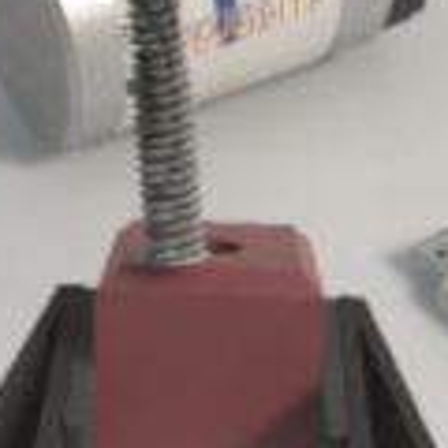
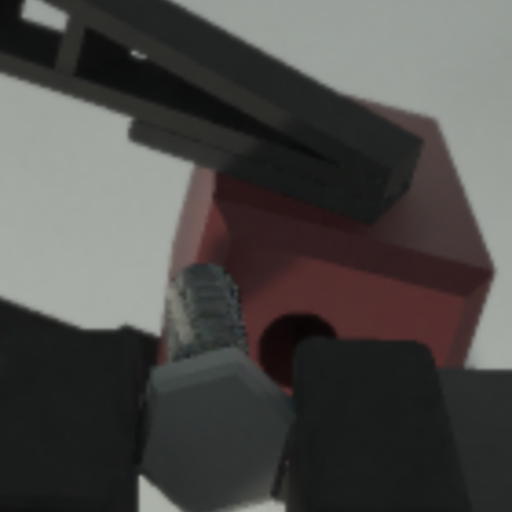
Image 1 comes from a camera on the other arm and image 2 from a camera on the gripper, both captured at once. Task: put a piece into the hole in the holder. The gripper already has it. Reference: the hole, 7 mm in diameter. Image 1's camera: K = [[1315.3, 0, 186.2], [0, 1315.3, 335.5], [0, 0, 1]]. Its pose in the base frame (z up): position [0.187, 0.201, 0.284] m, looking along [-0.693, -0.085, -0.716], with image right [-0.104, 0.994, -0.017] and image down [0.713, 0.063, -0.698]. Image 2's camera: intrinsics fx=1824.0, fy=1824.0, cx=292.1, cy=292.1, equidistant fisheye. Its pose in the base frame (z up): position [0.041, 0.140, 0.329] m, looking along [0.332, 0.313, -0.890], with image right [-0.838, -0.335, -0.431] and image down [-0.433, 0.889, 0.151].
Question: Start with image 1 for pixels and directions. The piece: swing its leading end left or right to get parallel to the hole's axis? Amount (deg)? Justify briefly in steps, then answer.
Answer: Leading end at [176, 259]
20 mm back along its center line: [157, 43]
If it were straight, that would be at [183, 43]
The difference has a component of 26.9 px left
At about 11.13 px/mm, that's 26.9 / 11.13 = 2.4 mm
Its rear end leans asin(2.4 / 20) = 7° that way, so its leading end points right
Answer: Left, 7°

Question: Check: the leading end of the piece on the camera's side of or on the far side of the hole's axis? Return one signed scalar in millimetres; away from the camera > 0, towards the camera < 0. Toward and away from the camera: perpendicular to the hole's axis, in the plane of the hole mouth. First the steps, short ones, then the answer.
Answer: Image 1: leading end at [176, 259], hole at [207, 246]
Image 2: leading end at [202, 296], hole at [299, 351]
Let g be the gap along the axis, d the offset away from image 1's camera, and s the offset to the right in image 1
s ≈ -3.0 mm
In image 1 it looks -1.4 mm out along the axis: 0.97 g + 0.23 d = -1.4
In image 2 it looks -7.5 mm across the axis (right is positive): 0.95 d - 0.32 s = -7.5
Solving: g = 0.7 mm, d = -8.9 mm
Answer: -8.9

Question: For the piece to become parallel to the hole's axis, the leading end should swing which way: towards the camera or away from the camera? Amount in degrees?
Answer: Away, 1°

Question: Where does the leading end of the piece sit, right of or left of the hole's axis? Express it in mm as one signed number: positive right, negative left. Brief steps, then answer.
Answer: Leading end at [176, 259], hole at [207, 246]
Gap along the axis ≈ 0.7 mm
Pushed straight in, it lands at [176, 267]
Its miss has a component of 30.6 px left
Scale that way ≈ 10.24 px/mm
Offset = 30.6 / 10.24 = 3.0 mm
Answer: -3.0

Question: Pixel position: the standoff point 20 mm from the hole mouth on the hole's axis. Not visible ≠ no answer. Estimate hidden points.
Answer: [216, 44]

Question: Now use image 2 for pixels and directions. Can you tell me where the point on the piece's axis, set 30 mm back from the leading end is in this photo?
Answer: [211, 402]

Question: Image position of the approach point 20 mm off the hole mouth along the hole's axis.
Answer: [306, 452]

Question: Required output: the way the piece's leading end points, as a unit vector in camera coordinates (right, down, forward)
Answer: [-0.07, -0.23, 0.97]

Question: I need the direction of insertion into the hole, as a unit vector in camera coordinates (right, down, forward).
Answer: [-0.02, -0.34, 0.94]

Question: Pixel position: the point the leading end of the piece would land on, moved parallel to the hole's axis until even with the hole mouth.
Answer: [203, 293]
